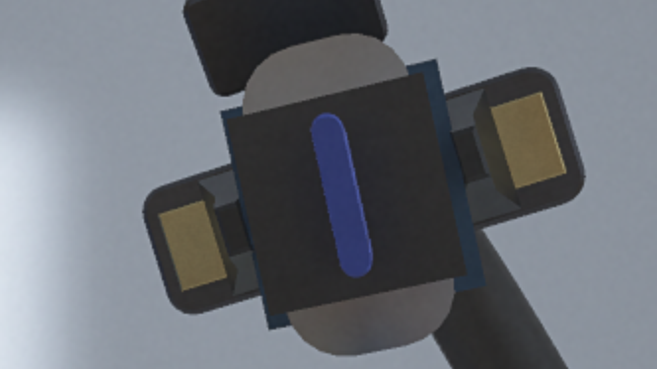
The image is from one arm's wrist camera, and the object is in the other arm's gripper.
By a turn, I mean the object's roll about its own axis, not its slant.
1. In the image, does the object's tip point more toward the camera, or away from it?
Toward

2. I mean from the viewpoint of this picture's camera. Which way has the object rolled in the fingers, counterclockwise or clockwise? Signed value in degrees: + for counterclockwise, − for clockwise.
-5
